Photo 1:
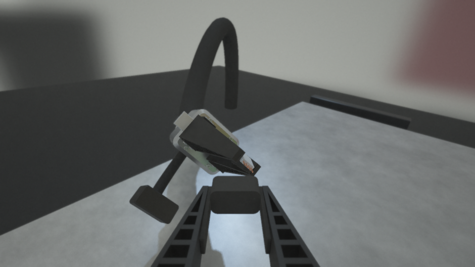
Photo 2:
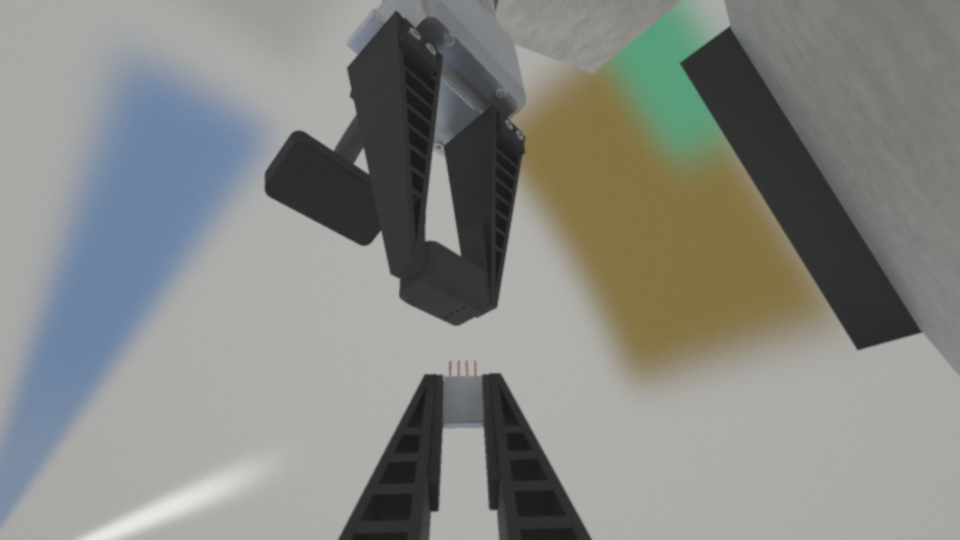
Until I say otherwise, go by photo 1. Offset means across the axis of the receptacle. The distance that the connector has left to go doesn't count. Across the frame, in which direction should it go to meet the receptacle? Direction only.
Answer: left

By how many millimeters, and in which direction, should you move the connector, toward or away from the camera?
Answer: 1.2 mm away from the camera

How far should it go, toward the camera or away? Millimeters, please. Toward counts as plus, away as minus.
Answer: -1.2 mm

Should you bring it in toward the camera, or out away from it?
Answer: Out away from it

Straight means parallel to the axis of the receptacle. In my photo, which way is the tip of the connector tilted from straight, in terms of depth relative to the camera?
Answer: Toward the camera

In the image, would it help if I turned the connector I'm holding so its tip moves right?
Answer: No
